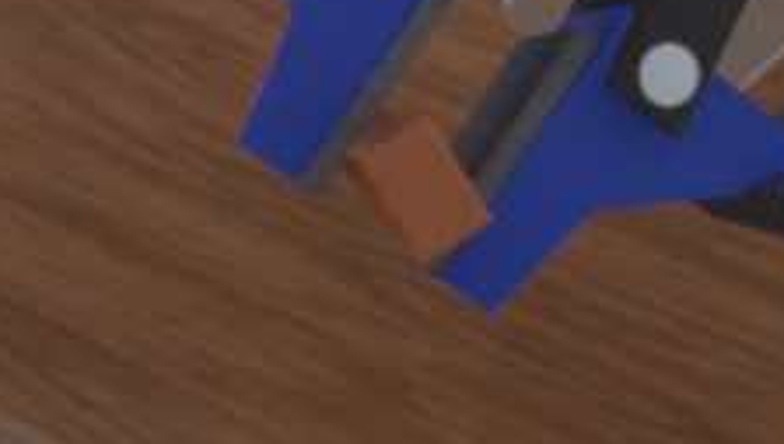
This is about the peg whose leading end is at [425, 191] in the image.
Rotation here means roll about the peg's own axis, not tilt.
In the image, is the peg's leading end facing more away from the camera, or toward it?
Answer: Toward
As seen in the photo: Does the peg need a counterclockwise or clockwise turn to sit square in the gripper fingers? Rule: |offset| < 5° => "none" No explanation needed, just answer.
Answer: Counterclockwise
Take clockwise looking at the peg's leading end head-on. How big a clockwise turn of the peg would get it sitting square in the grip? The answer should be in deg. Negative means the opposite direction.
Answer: -23
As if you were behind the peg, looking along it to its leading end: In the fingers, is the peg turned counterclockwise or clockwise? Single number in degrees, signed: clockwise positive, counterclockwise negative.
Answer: -23
